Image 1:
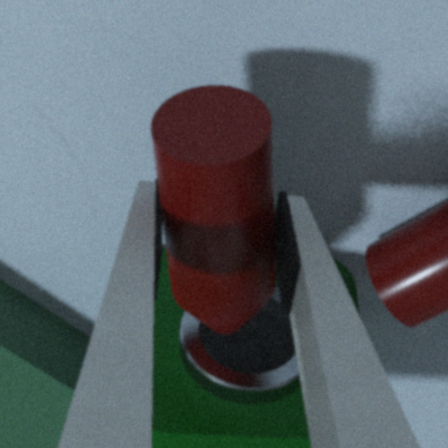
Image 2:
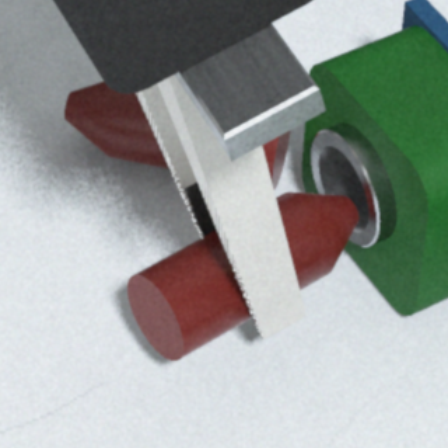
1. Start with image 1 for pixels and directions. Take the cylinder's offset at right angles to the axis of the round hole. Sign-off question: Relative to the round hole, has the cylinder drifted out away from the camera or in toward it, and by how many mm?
Out away from the camera, 1 mm
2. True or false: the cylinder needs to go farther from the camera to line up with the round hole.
False
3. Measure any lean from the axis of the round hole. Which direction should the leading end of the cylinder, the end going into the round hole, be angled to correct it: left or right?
left
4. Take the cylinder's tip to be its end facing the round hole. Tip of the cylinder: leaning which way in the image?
Right
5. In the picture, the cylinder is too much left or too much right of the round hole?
Too much left
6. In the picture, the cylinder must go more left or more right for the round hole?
More right
